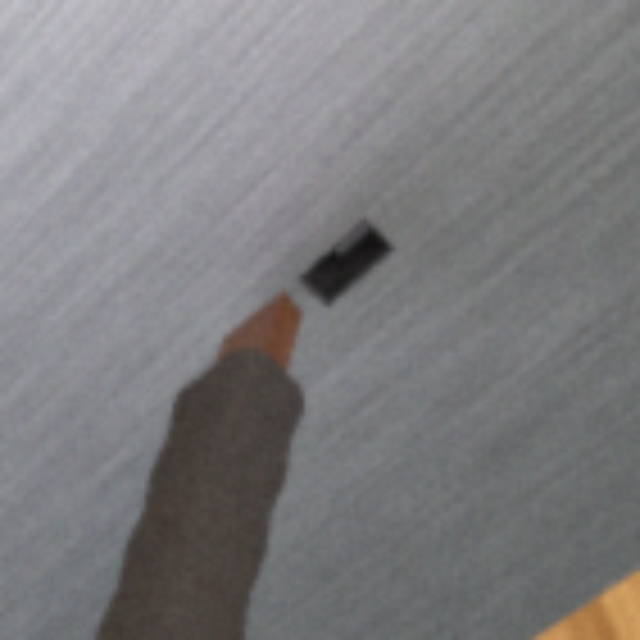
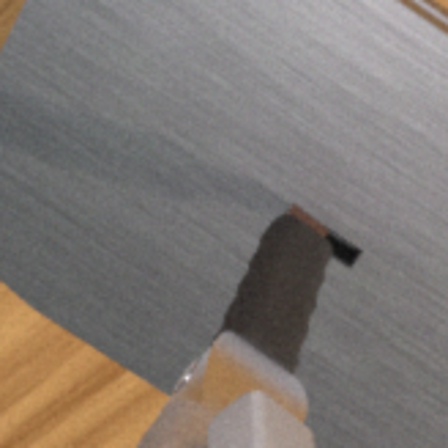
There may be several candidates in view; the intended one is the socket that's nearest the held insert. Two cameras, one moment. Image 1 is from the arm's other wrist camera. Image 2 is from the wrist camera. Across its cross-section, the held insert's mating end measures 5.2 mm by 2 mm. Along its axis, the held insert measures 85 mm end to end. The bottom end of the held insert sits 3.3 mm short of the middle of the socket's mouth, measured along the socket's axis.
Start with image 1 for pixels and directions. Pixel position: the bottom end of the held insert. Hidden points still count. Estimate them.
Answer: [263, 323]

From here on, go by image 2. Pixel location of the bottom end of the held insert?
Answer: [306, 221]

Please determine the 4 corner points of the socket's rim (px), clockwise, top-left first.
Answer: [323, 226], [360, 251], [349, 265], [312, 241]

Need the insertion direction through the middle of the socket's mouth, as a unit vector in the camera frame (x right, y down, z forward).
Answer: [0.20, -0.45, 0.87]

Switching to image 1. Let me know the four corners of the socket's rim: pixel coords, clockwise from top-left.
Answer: [302, 279], [364, 223], [389, 248], [327, 302]

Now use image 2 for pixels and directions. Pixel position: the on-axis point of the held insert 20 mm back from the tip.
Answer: [282, 281]

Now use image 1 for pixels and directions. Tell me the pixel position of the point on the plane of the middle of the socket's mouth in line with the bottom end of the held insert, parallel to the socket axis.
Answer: [271, 296]

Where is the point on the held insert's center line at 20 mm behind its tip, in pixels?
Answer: [208, 507]

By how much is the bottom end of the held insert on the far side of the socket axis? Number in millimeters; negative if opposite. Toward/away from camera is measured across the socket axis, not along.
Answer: 3.5

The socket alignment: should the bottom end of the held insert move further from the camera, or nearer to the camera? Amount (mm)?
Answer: 3.5 mm nearer

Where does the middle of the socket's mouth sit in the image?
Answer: [345, 264]

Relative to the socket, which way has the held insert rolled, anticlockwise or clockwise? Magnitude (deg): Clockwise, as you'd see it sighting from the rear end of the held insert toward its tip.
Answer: 3° clockwise

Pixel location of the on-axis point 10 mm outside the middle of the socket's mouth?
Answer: [323, 349]

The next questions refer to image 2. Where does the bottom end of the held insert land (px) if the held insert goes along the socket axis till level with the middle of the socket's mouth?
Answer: [309, 212]

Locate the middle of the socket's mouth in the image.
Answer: [336, 246]

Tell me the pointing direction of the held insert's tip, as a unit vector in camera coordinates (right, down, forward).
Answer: [0.20, -0.45, 0.87]
